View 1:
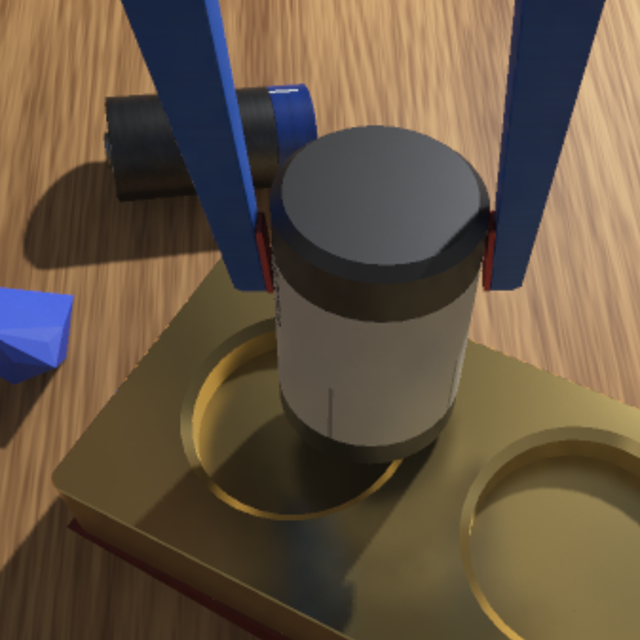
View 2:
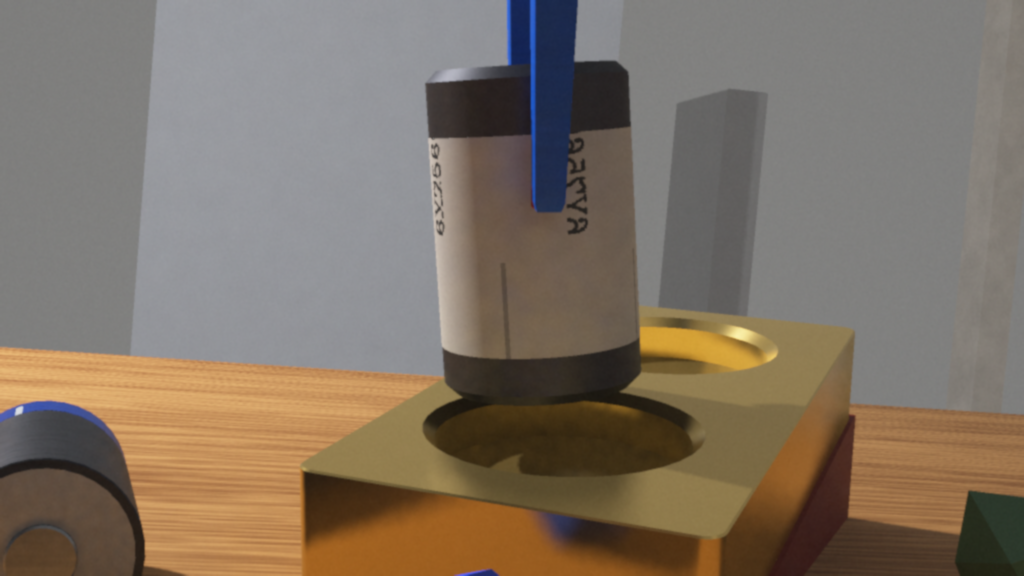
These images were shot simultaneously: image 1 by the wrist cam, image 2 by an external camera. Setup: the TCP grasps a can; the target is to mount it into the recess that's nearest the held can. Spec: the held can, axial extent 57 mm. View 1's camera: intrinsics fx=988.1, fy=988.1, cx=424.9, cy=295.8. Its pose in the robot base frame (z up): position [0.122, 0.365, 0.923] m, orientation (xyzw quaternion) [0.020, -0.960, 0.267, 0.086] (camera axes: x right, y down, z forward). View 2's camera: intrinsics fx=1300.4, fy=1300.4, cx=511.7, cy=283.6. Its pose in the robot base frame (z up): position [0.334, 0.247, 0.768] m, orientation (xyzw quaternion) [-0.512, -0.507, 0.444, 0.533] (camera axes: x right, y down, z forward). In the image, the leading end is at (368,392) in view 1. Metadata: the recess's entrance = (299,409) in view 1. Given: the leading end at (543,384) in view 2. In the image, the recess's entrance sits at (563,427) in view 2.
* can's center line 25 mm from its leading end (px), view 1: (373,316)
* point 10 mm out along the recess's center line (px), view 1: (294,384)
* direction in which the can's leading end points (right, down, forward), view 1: [-0.08, 0.64, 0.77]
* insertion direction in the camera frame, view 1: [-0.01, 0.59, 0.81]
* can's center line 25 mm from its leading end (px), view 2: (535,248)
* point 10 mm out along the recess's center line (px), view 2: (564,371)
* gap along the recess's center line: 3 mm
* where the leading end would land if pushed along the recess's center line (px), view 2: (542,402)
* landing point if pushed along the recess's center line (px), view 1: (368,400)
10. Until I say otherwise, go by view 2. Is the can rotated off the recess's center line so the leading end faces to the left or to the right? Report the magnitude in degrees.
right, 4°
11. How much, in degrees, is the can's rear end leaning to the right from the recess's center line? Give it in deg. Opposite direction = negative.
-4
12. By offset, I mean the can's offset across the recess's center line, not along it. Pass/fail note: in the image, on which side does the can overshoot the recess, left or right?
Left
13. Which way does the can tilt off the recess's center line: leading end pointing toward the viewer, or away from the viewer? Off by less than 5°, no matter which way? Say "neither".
neither
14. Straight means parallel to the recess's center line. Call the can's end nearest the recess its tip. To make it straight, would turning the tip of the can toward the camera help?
No
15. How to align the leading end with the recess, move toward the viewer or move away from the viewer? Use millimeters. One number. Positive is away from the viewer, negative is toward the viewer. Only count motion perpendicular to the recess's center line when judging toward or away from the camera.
-14
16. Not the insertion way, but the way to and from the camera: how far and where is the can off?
14 mm too far from the camera
